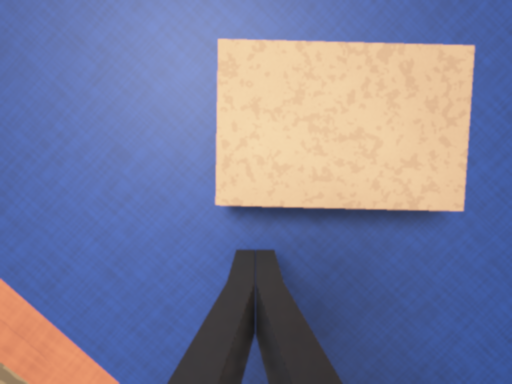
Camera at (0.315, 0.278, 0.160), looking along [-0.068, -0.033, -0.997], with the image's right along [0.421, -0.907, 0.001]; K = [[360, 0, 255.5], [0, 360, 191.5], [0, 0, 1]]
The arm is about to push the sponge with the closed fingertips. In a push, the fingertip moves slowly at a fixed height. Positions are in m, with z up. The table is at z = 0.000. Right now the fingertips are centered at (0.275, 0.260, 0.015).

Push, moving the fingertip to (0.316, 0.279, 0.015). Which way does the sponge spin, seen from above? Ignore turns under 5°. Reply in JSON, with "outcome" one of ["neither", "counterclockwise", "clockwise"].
{"outcome": "clockwise"}

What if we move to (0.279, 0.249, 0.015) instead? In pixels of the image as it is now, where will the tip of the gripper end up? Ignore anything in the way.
(281, 274)

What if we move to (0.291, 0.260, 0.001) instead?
(270, 231)

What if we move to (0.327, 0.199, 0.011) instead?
(439, 220)
